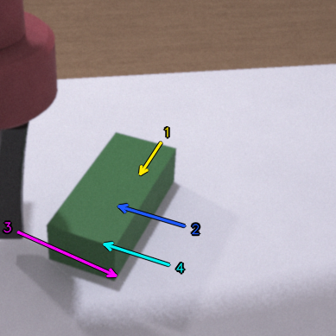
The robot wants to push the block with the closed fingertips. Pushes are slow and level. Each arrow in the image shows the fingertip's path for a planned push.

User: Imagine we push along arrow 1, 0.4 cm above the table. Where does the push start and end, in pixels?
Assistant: From [160, 142] to [140, 173]

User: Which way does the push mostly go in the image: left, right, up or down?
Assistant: down

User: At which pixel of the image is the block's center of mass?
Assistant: [115, 201]

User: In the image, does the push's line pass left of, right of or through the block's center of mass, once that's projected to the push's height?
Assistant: Through it

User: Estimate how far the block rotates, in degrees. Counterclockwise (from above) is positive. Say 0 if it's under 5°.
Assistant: 0
